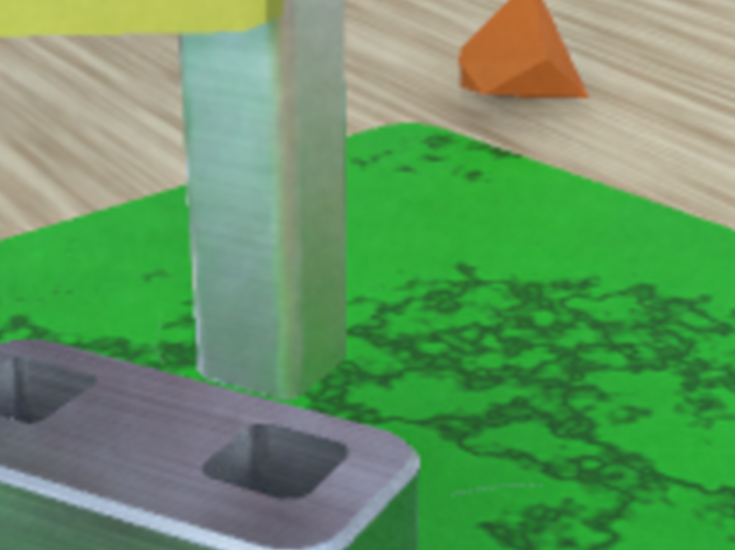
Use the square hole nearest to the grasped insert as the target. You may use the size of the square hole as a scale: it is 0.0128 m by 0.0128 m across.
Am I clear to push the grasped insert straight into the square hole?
Yes. It's lined up and straight, so guide it straight in.
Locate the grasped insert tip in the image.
[273, 365]
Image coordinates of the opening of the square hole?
[276, 459]
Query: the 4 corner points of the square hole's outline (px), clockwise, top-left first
[192, 473], [256, 419], [358, 447], [298, 504]
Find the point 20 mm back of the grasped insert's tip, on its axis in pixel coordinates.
[267, 177]
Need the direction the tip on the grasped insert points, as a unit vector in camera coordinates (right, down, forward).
[-0.01, 0.85, 0.52]
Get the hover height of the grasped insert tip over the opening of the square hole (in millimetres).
11.2
